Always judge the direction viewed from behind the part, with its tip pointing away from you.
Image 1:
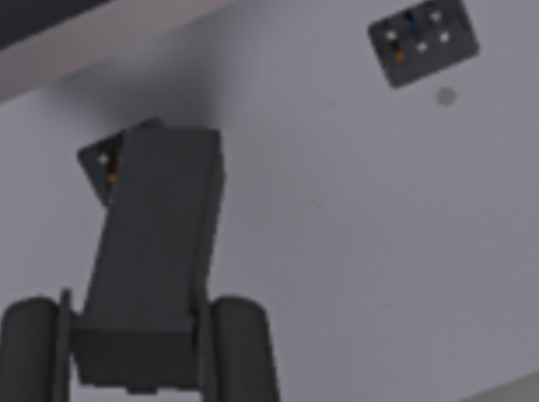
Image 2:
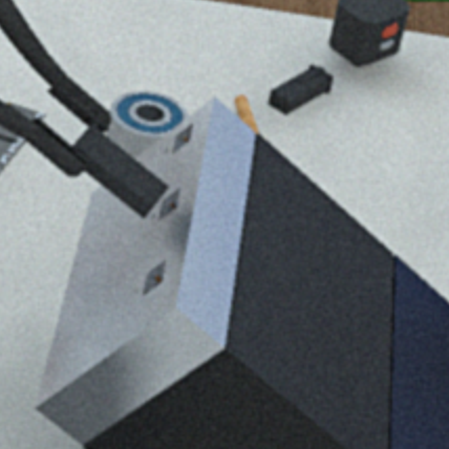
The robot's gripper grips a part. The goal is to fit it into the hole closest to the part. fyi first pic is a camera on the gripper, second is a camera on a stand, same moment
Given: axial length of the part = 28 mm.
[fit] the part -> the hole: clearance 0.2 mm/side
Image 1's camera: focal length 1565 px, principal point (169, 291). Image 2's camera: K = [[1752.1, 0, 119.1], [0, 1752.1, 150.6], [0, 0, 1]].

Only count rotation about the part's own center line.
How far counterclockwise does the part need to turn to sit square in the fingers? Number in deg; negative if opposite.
-6
